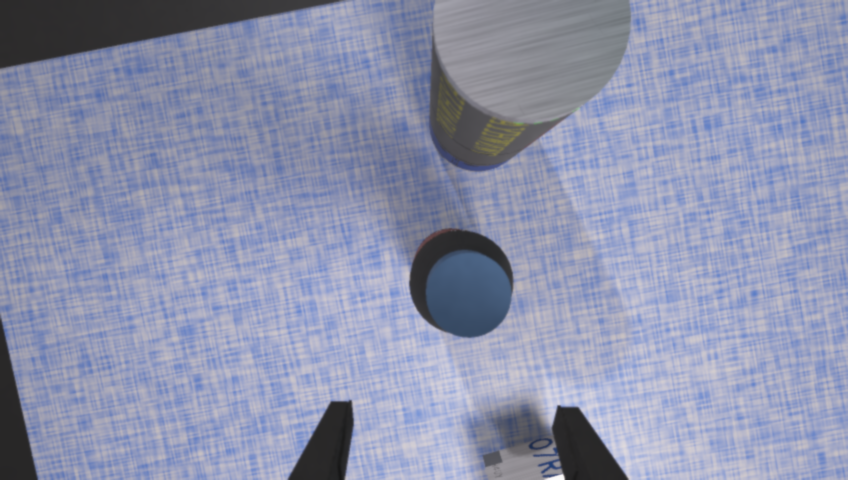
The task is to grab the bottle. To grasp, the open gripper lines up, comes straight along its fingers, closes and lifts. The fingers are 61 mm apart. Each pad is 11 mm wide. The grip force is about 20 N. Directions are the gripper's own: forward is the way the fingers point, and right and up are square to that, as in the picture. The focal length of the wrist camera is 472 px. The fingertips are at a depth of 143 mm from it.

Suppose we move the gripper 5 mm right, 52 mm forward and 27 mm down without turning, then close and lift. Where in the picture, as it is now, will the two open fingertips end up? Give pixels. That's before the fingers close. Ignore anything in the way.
(384, 350) and (527, 354)

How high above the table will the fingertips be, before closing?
63 mm

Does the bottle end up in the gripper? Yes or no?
No

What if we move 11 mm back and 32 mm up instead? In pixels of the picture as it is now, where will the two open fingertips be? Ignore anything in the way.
(338, 364) and (586, 370)

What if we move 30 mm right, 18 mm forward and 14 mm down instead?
(448, 396) and (621, 400)

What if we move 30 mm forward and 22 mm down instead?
(367, 383) and (527, 387)

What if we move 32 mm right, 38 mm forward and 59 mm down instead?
(446, 428) and (585, 431)
